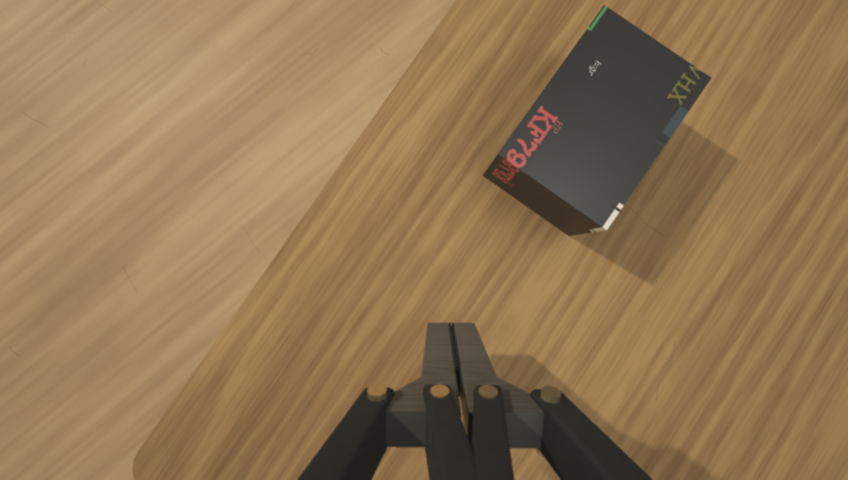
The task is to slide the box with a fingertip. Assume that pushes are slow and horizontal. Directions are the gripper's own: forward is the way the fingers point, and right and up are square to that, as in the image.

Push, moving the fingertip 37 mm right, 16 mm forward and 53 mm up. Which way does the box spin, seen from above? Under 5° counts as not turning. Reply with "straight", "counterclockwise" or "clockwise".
straight

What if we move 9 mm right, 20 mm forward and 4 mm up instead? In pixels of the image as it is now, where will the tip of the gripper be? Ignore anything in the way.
(469, 303)

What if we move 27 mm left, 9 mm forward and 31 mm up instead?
(377, 243)

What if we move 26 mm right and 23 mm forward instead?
(508, 309)

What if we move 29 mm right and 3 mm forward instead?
(529, 332)

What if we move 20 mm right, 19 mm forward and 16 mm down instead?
(493, 348)
